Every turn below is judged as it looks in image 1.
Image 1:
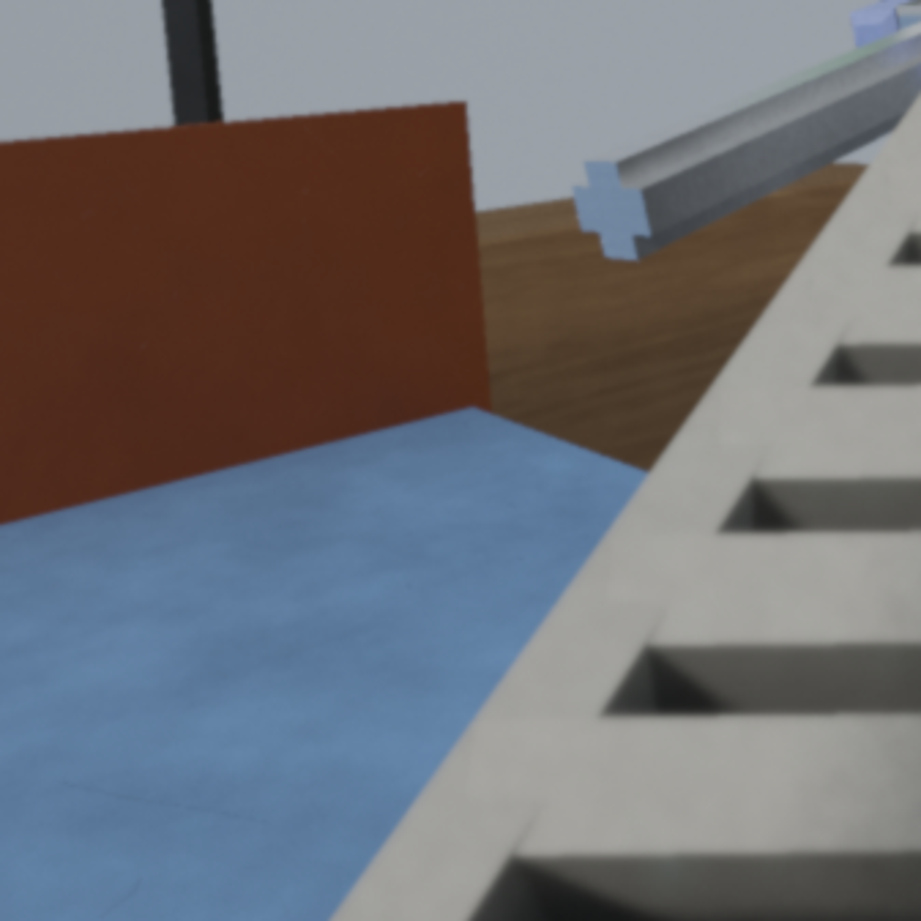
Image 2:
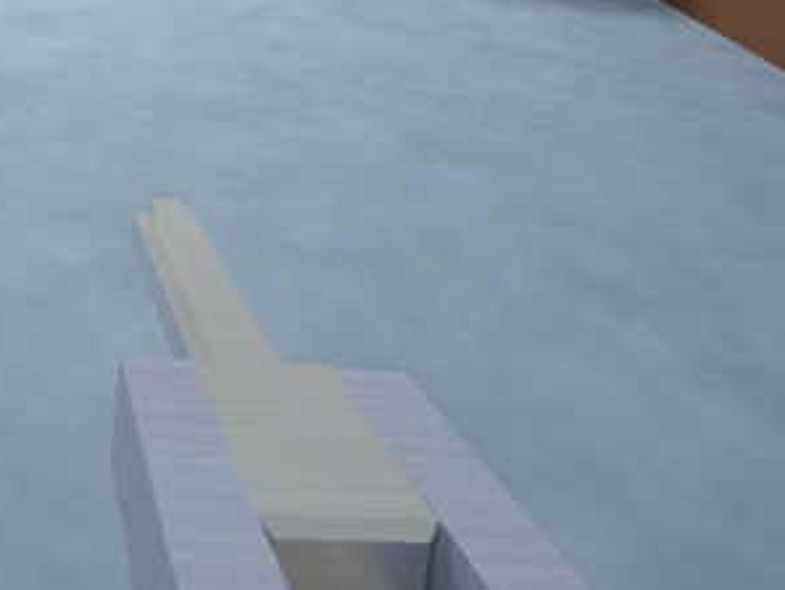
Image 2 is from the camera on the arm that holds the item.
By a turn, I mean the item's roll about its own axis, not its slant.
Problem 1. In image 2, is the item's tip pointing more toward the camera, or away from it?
away
